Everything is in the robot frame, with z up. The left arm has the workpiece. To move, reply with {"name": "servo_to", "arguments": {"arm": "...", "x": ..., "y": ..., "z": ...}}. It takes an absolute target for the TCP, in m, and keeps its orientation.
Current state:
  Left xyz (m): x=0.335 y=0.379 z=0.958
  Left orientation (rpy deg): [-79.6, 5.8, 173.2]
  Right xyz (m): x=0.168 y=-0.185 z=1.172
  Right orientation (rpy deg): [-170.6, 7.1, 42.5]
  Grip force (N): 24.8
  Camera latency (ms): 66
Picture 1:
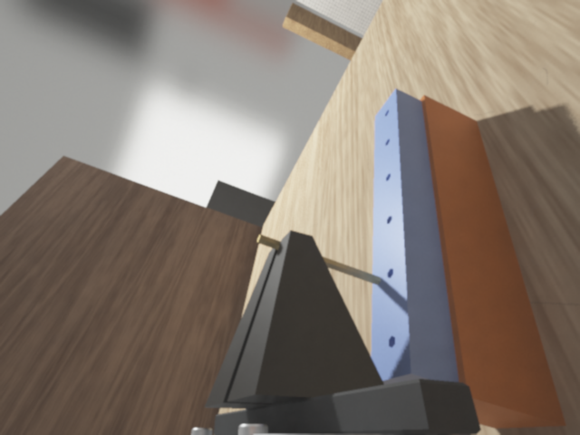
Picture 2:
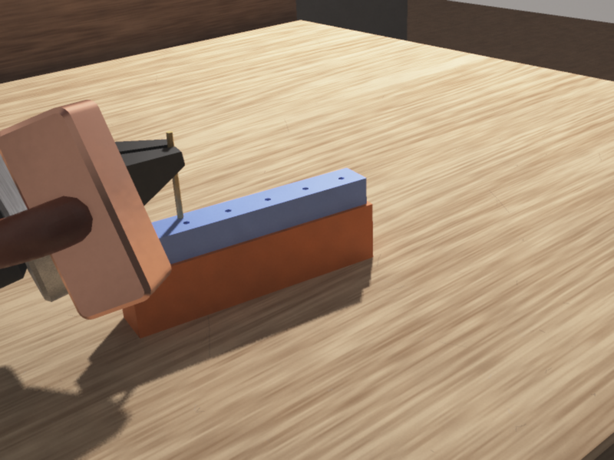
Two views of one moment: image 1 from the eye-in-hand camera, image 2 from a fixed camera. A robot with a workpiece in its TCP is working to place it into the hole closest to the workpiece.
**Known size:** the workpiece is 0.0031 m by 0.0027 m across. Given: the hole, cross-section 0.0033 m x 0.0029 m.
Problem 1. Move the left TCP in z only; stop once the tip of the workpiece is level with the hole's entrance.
{"name": "servo_to", "arguments": {"arm": "left", "x": 0.335, "y": 0.379, "z": 0.958}}
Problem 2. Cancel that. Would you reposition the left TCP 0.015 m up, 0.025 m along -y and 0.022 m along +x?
{"name": "servo_to", "arguments": {"arm": "left", "x": 0.357, "y": 0.354, "z": 0.973}}
